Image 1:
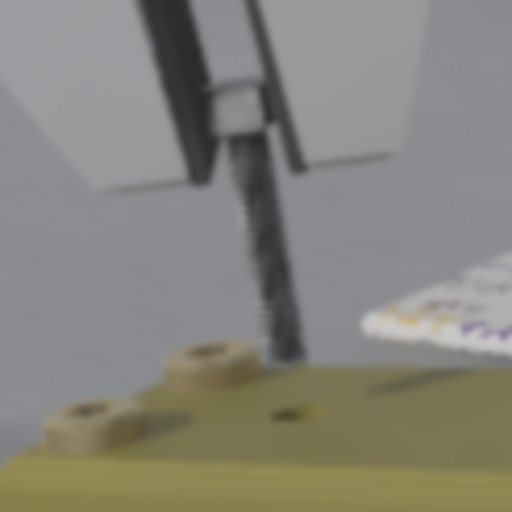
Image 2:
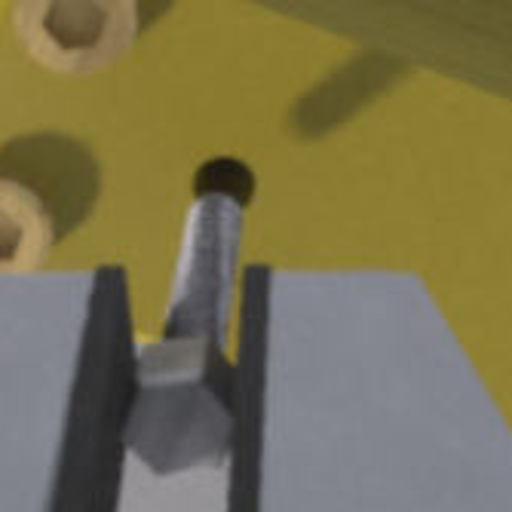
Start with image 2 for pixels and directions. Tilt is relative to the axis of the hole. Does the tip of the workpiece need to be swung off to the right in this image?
No.
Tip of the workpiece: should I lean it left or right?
Left.
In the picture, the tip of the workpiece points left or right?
right
